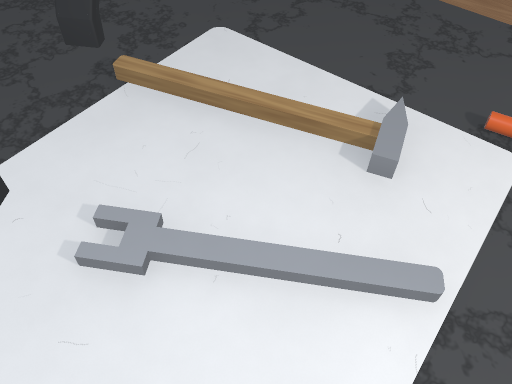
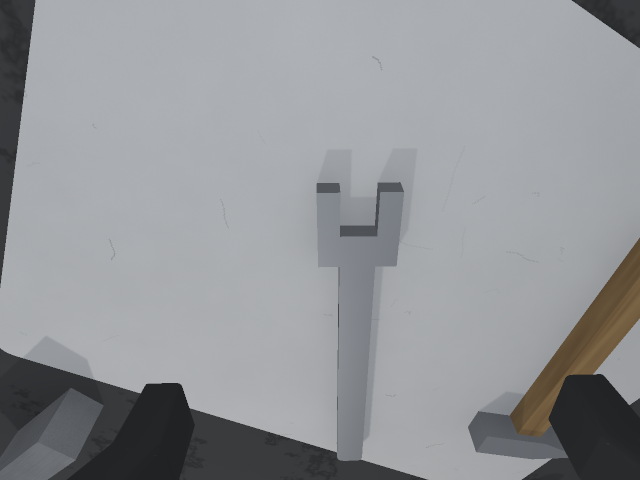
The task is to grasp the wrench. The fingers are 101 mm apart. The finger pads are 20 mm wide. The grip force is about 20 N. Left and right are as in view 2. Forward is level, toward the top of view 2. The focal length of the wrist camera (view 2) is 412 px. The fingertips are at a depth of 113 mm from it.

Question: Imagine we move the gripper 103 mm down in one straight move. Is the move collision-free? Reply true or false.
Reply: true

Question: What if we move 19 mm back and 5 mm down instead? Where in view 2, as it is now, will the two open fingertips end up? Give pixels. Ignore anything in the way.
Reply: [203, 430] and [529, 424]

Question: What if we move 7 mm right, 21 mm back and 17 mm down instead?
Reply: [234, 402] and [535, 396]

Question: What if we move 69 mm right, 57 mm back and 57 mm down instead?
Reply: [389, 378] and [609, 373]

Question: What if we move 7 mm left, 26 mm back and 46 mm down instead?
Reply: [212, 347] and [463, 341]

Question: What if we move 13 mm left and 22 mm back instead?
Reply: [159, 450] and [492, 445]

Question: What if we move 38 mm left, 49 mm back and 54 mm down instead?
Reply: [156, 368] and [379, 363]
